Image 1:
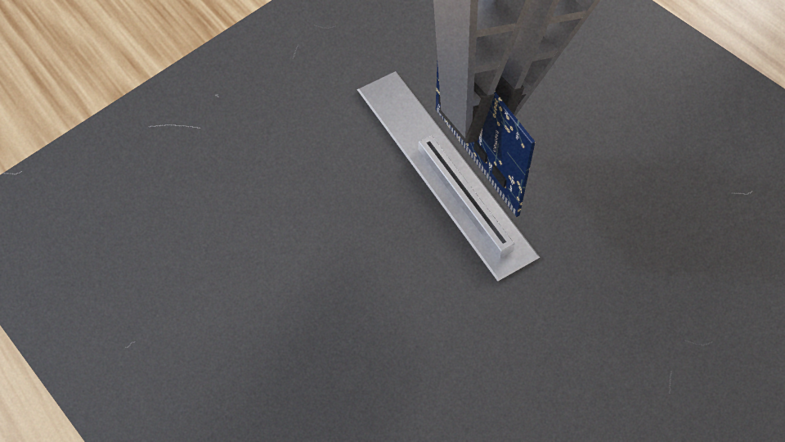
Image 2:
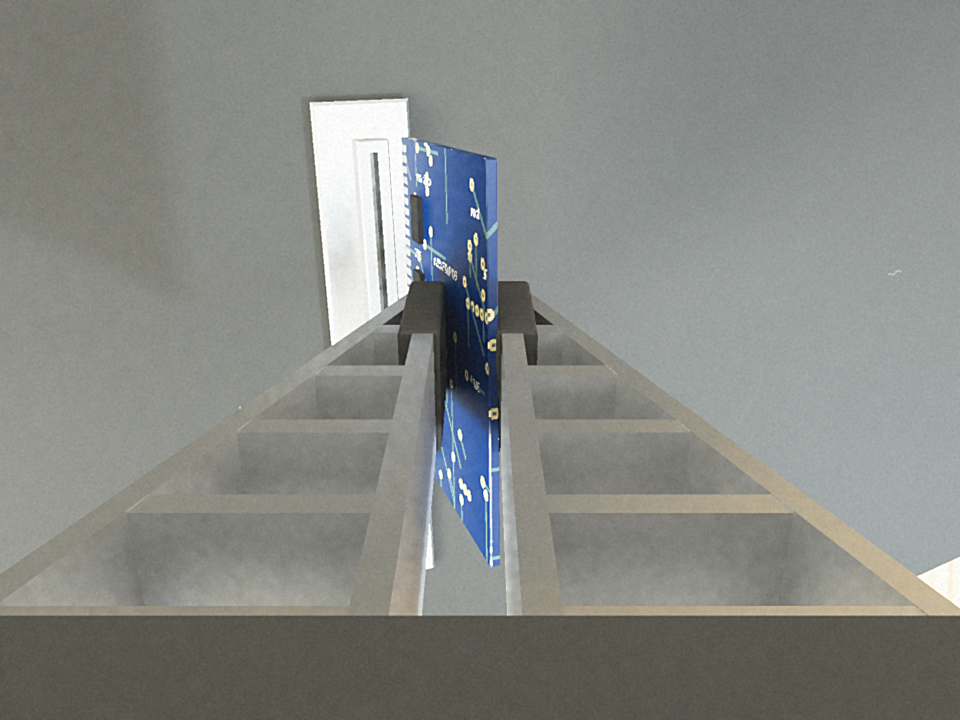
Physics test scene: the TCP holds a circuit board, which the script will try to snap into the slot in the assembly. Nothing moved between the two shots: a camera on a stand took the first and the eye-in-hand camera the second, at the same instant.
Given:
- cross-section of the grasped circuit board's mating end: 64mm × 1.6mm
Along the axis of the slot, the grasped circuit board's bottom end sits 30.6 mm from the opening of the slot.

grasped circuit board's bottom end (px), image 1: (475, 160)
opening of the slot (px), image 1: (464, 190)
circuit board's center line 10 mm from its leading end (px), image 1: (477, 147)
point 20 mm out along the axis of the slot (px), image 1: (467, 166)
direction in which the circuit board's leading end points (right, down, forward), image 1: [0.02, 0.50, 0.86]
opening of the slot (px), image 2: (383, 289)
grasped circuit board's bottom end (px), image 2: (411, 297)
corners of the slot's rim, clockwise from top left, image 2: (369, 155), (378, 155), (395, 410), (387, 412)
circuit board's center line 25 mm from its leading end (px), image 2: (444, 330)
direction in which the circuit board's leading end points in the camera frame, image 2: [-0.31, -0.28, 0.91]
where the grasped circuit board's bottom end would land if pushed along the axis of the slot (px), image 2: (381, 268)
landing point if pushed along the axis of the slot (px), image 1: (471, 198)
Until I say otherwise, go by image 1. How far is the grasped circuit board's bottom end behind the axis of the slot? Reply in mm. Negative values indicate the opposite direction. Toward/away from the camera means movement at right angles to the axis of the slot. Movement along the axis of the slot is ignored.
-4
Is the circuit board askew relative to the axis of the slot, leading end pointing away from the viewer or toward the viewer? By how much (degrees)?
0 degrees
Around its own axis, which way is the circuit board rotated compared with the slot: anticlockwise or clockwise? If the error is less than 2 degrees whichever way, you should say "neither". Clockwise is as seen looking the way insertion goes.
neither
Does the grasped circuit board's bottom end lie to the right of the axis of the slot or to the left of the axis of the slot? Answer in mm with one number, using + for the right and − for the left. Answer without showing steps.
+3
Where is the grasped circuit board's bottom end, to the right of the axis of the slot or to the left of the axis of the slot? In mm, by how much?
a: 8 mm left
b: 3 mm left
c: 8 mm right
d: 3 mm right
d
